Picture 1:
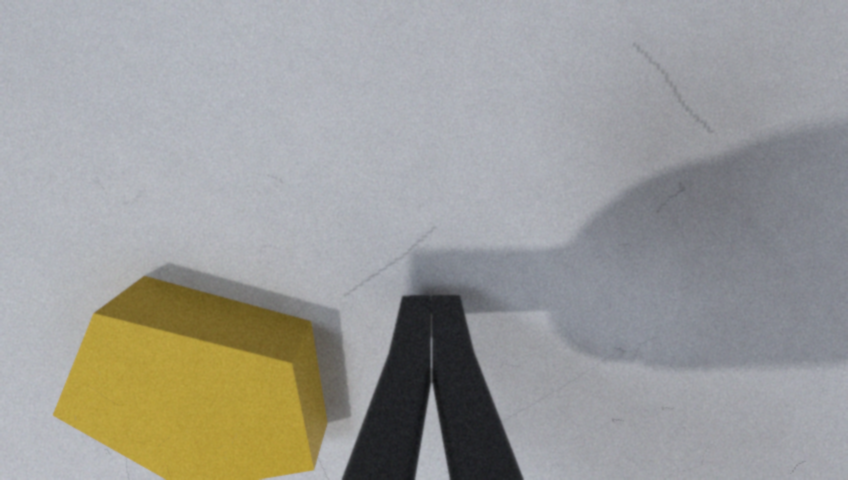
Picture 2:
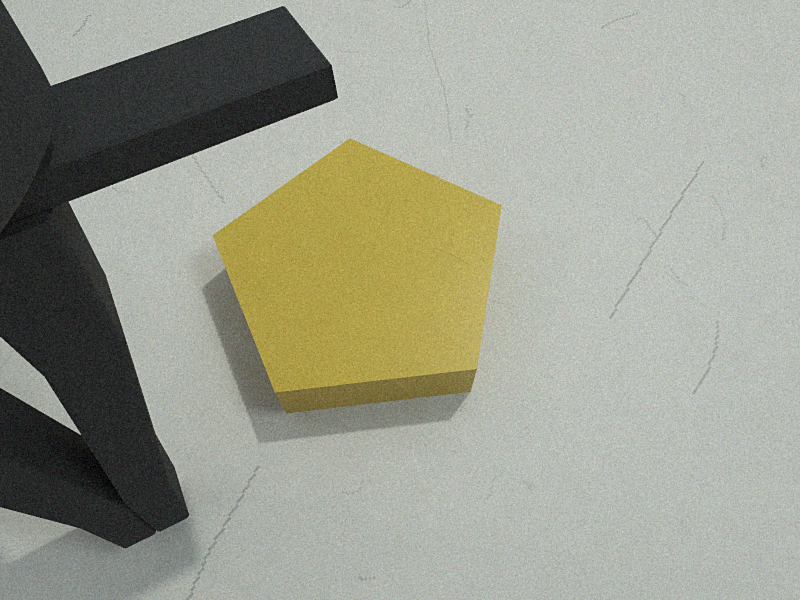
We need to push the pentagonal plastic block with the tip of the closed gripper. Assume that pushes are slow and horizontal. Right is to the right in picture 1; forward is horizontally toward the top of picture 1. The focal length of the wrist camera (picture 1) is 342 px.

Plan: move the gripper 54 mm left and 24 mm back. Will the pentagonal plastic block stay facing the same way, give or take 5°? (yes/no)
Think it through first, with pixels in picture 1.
The push goes from (431, 313) to (259, 372).
In picture 1, it goes mostly left.
The center of mass is at (207, 395). Projected to the push's height, it's at (210, 390).
The push's line passes through the center of mass.
Pushing left, through the center of mass, slides it with almost no turn.
Answer: yes

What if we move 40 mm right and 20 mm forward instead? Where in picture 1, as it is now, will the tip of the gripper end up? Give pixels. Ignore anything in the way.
(587, 252)
